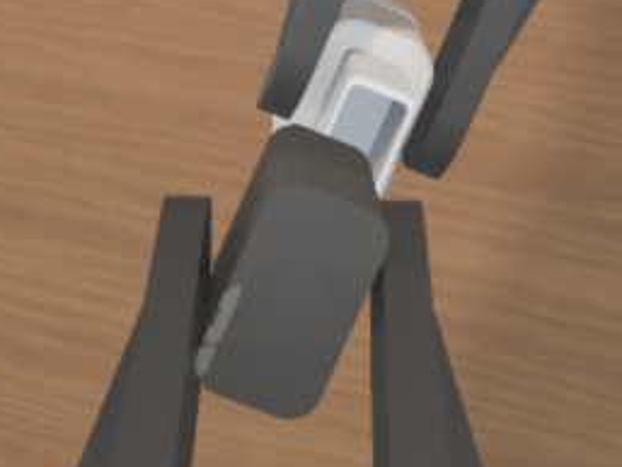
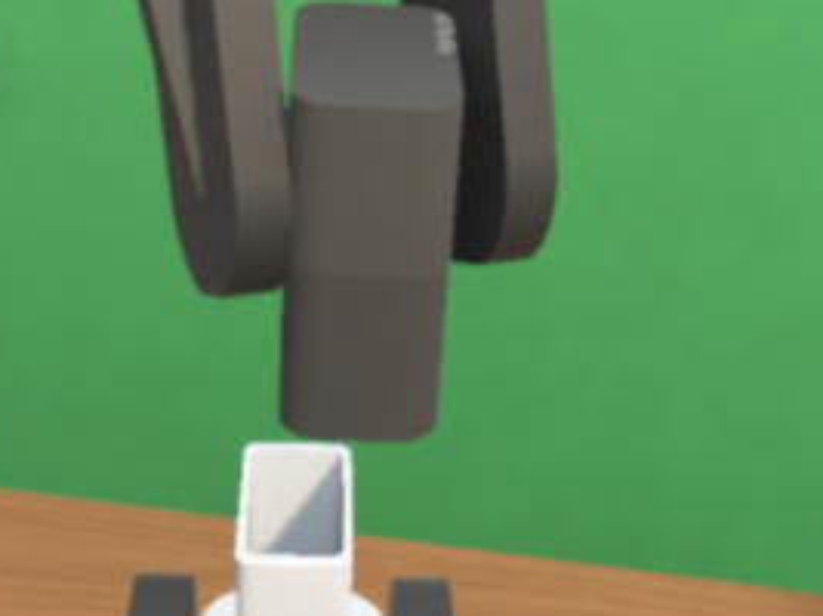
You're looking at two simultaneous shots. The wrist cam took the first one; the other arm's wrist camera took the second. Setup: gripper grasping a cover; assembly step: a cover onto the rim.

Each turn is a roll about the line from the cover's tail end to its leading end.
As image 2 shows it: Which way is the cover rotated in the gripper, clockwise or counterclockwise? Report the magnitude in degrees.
Clockwise, 21°
